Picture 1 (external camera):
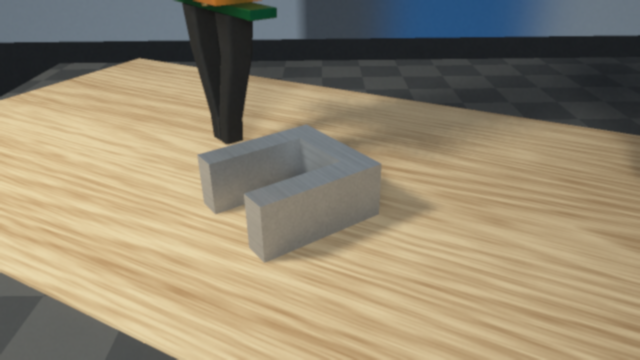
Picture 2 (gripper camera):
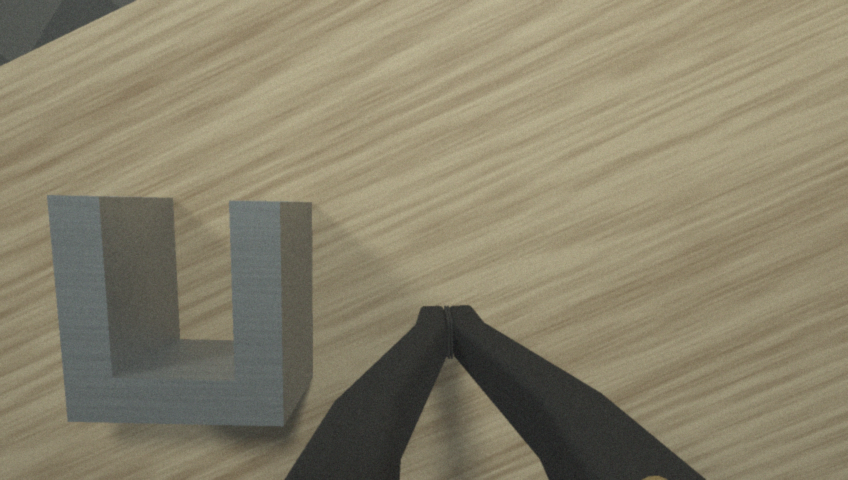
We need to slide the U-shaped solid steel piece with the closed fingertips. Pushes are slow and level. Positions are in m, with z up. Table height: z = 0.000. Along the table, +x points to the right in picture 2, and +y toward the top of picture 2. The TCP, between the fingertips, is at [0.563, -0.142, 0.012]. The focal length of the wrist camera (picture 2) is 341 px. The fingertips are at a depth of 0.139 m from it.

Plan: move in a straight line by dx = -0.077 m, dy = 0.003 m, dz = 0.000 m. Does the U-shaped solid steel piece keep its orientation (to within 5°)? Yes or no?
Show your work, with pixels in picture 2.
The push goes from [446, 322] to [255, 316].
In picture 2, it goes mostly left.
The center of mass is at [202, 317]. Projected to the push's height, it's at [210, 313].
The push's line passes through the center of mass.
Pushing left, through the center of mass, slides it with almost no turn.
Answer: Yes
